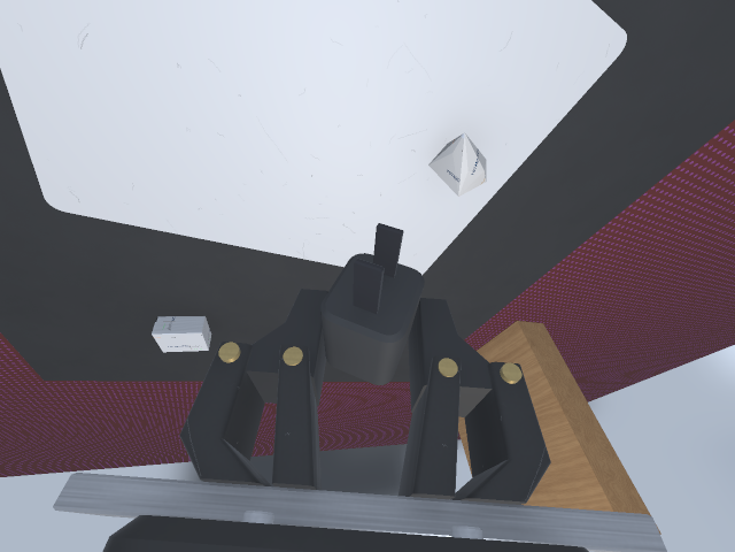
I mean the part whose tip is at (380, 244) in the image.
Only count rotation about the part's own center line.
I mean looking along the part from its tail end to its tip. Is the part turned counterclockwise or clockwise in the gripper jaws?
counterclockwise

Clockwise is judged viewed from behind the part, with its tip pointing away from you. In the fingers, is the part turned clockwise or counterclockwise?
counterclockwise
